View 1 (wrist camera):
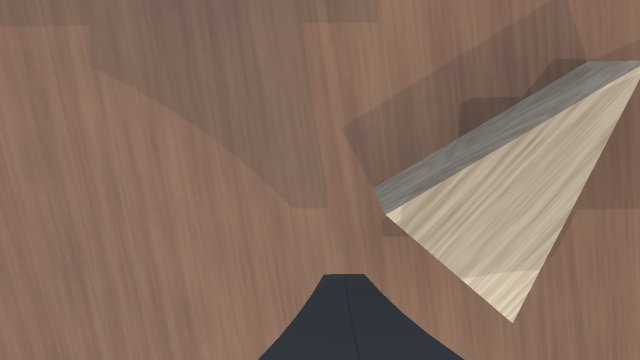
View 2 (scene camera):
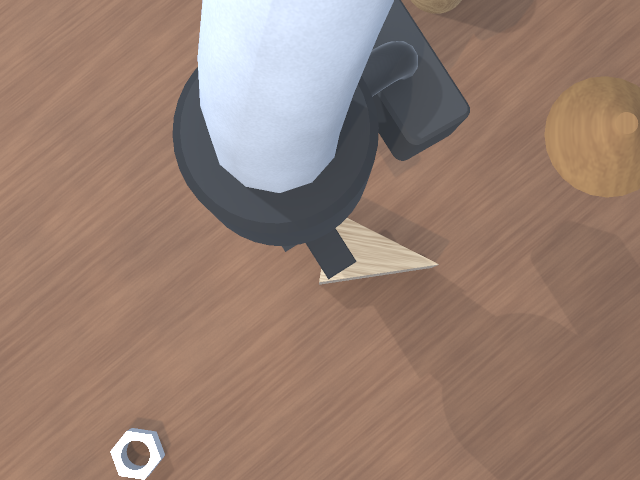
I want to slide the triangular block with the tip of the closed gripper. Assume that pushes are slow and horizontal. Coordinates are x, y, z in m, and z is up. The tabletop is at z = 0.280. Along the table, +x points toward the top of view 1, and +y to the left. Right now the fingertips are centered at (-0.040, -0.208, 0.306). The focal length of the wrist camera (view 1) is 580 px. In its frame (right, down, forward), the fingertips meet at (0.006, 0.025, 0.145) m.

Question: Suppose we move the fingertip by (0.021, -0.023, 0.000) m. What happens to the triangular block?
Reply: It slides, and turns clockwise by about 15° (seen from above).

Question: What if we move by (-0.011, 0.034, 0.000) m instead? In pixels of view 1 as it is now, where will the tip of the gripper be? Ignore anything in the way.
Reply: (209, 323)

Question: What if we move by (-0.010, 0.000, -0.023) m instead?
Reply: (339, 285)
